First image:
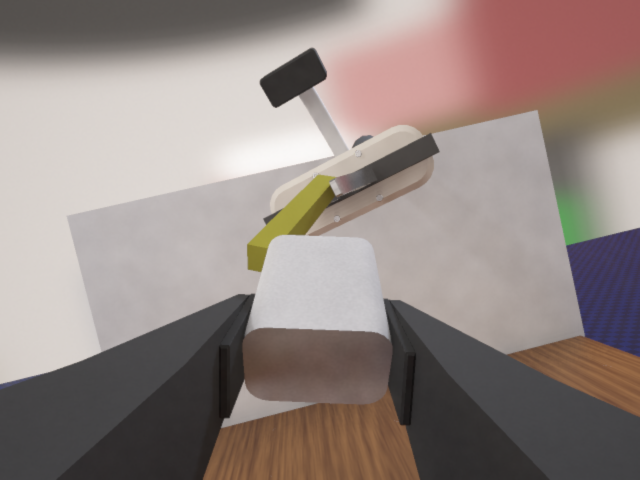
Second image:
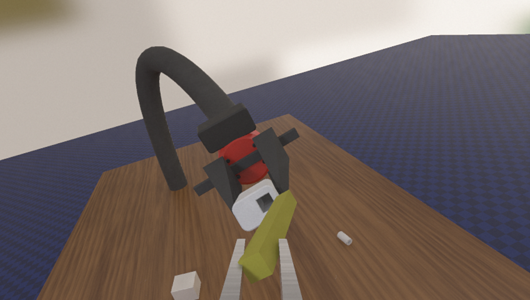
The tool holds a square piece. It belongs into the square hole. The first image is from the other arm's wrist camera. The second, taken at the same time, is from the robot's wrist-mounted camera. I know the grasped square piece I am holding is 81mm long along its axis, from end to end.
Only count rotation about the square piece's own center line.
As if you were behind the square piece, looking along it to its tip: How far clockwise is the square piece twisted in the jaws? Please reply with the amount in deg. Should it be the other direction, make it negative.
-32

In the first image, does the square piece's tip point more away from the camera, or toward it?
toward
